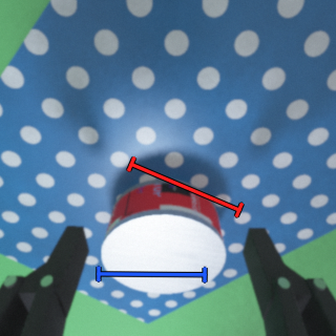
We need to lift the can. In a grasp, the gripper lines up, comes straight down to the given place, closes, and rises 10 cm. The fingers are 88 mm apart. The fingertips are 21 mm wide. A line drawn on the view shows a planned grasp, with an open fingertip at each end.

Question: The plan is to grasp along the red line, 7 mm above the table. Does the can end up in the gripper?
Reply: No.
